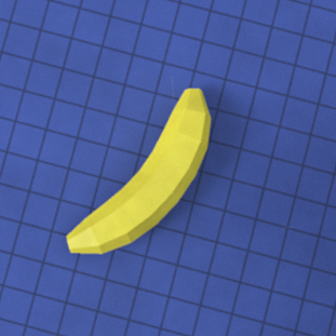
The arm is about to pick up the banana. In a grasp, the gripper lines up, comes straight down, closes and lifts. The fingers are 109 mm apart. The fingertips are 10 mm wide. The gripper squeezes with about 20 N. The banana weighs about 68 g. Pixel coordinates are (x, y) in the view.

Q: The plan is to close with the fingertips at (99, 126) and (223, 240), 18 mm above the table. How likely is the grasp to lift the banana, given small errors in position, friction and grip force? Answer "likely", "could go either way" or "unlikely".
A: could go either way
